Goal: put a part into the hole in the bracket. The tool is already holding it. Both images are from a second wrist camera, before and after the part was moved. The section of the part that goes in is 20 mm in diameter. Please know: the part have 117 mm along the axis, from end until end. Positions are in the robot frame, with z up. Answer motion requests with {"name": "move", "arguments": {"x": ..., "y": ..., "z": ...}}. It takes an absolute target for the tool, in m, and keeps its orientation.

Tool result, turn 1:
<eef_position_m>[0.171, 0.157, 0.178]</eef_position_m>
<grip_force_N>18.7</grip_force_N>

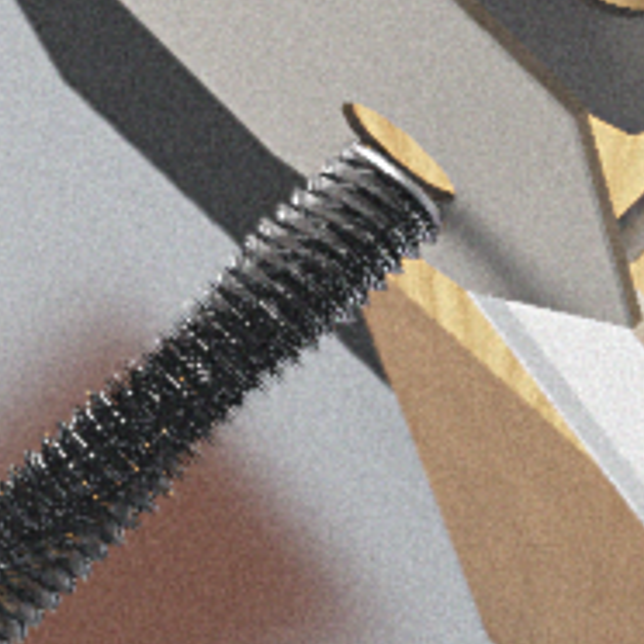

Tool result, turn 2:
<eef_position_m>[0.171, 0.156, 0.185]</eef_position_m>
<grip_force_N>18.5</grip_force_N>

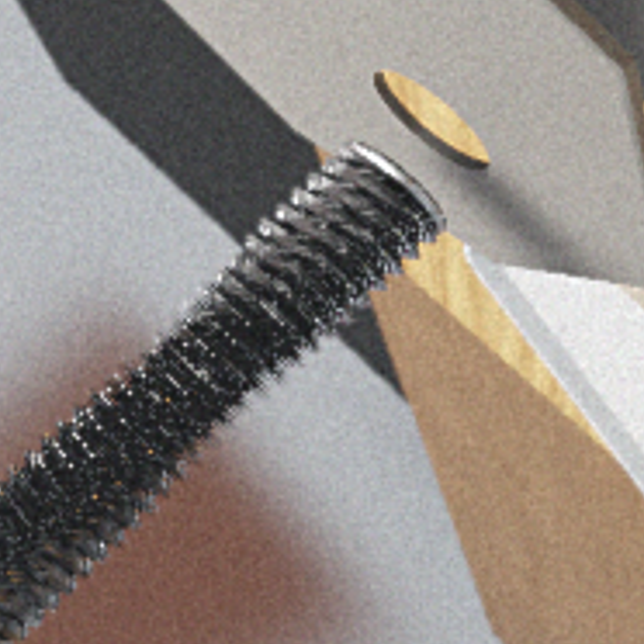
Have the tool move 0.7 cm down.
{"name": "move", "arguments": {"x": 0.171, "y": 0.156, "z": 0.178}}
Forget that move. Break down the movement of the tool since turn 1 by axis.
[0.000, -0.001, 0.007]
